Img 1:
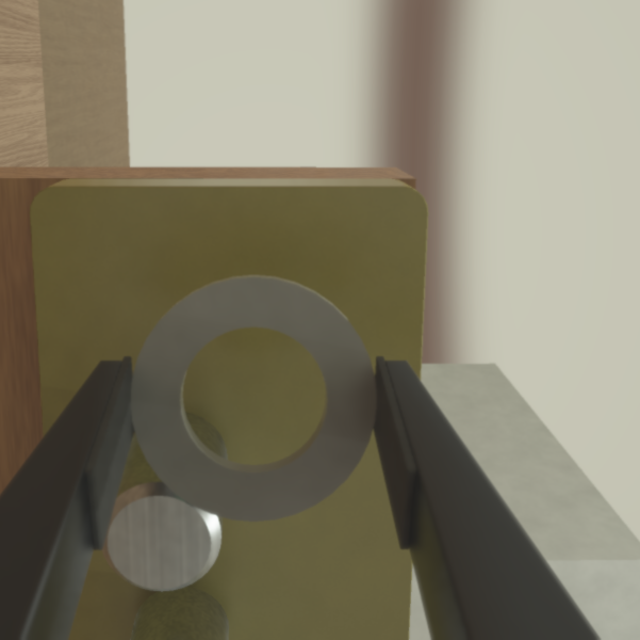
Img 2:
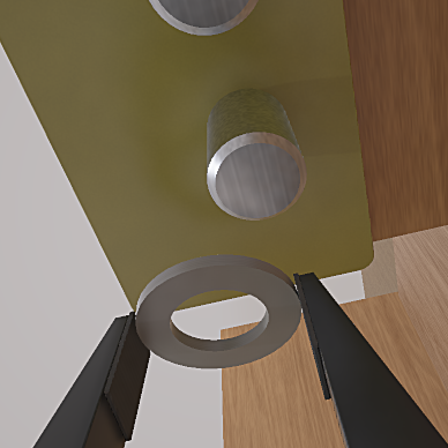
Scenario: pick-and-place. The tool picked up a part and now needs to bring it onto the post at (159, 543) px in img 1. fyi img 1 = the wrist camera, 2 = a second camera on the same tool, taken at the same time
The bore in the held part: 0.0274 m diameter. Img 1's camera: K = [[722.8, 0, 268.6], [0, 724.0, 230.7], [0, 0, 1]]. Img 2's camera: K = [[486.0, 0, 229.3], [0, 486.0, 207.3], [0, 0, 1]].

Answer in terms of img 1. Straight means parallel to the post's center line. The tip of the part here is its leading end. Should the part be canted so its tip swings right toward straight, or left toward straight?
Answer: Left
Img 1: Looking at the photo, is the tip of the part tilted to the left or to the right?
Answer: To the right.
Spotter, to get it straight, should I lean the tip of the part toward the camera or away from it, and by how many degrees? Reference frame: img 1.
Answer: Toward the camera, 9°
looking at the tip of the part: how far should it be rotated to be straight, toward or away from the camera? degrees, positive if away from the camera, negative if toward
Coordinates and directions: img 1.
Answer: -9°
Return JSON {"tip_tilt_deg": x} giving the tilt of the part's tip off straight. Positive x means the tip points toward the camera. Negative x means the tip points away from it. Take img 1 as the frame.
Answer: {"tip_tilt_deg": -9}
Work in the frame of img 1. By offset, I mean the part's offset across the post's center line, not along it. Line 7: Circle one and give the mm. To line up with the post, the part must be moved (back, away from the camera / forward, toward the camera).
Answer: Back, away from the camera, 37.2 mm
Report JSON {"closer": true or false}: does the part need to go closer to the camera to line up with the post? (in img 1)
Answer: {"closer": false}
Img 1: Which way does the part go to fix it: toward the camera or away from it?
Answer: Away from the camera, 37.2 mm.
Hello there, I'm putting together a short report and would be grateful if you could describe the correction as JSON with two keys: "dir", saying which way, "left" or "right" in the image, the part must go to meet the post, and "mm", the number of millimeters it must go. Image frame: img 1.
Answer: {"dir": "left", "mm": 14.8}
